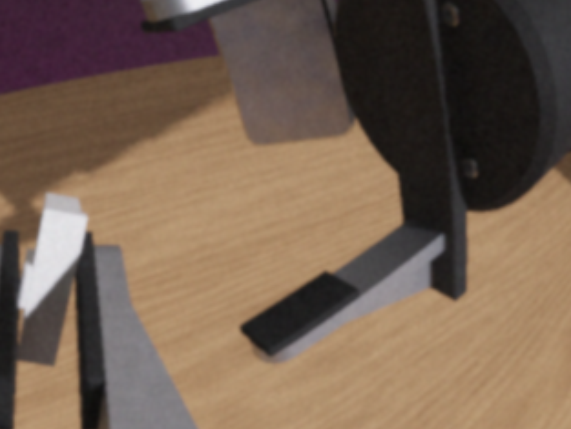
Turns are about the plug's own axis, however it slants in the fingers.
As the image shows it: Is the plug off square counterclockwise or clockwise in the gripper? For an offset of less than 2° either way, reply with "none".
clockwise

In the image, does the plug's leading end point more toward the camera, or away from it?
away

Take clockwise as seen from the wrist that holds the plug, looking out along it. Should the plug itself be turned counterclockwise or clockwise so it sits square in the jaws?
counterclockwise
